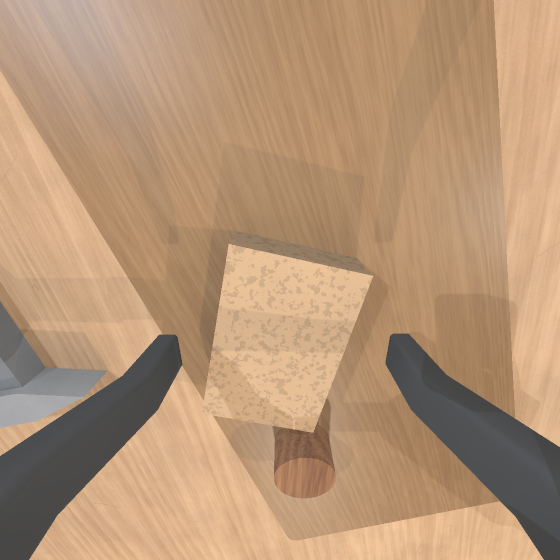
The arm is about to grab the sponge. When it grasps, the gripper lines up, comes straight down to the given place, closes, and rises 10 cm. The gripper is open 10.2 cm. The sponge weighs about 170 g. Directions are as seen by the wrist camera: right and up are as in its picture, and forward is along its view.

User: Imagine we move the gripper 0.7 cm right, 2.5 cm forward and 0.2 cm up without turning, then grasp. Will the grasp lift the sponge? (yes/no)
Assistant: yes

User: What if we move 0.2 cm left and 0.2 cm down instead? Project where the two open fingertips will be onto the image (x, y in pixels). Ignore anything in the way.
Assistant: (176, 354) and (384, 354)

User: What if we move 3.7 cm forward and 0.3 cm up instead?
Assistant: (202, 329) and (362, 328)
